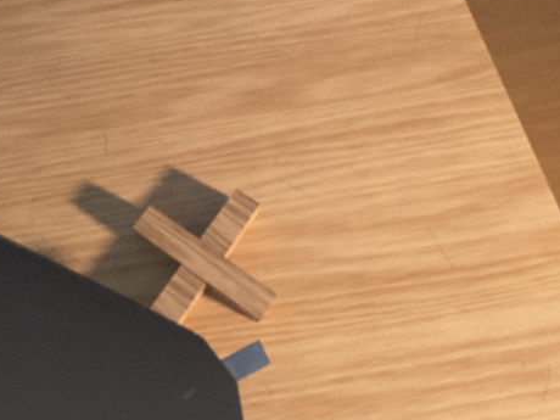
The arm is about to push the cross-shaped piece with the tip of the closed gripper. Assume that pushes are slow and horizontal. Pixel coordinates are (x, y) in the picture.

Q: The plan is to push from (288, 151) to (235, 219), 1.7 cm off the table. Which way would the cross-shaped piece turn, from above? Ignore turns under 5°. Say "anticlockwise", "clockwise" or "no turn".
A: no turn

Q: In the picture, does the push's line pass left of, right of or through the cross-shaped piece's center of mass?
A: Through it

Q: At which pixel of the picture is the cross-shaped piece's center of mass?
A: (203, 263)
